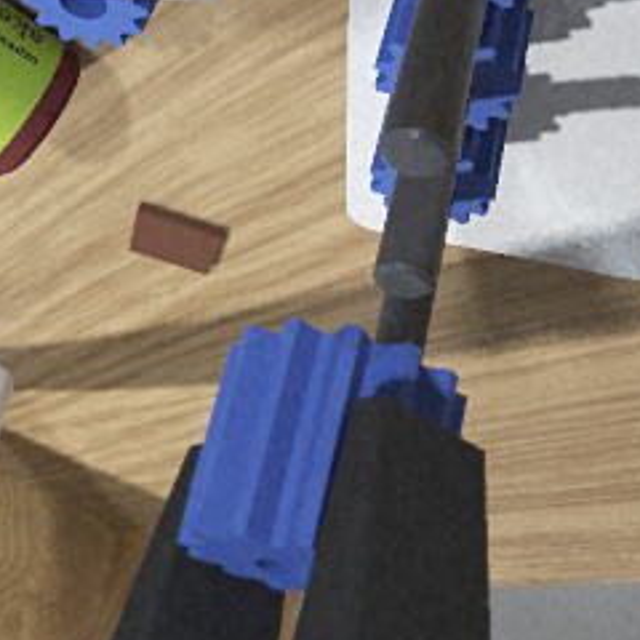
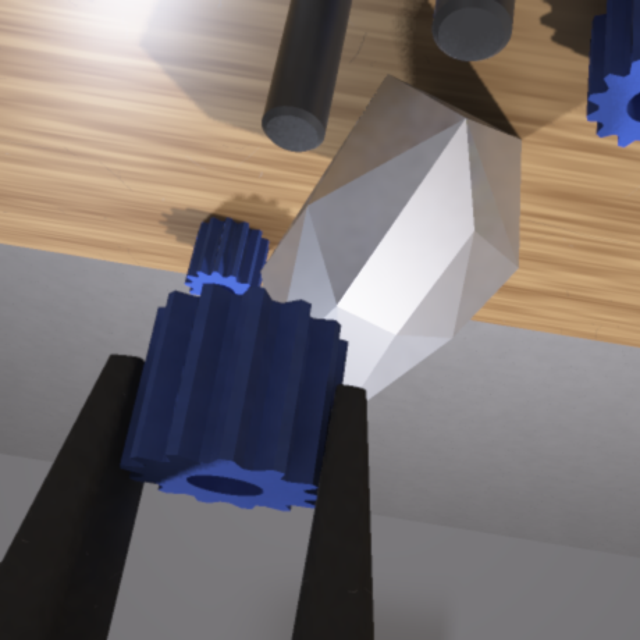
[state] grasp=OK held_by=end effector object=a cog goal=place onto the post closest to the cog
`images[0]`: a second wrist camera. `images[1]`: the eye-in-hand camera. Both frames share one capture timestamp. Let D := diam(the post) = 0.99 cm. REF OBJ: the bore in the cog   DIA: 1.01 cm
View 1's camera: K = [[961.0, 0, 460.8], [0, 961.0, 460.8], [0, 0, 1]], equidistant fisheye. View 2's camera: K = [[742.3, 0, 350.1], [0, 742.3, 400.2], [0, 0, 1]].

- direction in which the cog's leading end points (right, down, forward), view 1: [0.17, -0.93, 0.33]
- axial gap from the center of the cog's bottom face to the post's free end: 32.5 mm
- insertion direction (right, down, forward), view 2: [0.15, -0.93, 0.35]
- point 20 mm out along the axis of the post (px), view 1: (385, 290)
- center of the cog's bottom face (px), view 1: (348, 377)
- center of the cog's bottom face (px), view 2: (254, 331)
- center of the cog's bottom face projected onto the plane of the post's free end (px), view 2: (294, 145)
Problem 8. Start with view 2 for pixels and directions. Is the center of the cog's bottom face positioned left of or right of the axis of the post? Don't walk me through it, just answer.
right
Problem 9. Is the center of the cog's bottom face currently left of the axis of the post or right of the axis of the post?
right
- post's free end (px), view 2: (292, 134)
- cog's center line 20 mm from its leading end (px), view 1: (307, 551)
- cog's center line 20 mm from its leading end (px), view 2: (228, 467)
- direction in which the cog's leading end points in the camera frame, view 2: [0.12, -0.93, 0.35]
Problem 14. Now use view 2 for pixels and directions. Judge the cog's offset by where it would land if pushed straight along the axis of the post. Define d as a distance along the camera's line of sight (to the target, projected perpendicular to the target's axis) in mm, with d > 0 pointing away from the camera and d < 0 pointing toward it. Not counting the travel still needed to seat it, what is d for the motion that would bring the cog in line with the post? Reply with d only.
-2.3
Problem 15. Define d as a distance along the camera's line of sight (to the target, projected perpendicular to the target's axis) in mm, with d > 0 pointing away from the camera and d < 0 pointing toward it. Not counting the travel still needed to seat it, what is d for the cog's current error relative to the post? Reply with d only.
2.3
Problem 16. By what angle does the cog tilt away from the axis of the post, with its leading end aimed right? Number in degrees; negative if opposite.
-2
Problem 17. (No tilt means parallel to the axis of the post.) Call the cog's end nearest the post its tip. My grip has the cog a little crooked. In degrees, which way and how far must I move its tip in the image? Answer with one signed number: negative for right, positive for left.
-2°
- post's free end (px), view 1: (415, 158)
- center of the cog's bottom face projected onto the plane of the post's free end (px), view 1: (401, 149)
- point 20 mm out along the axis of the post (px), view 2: (267, 245)
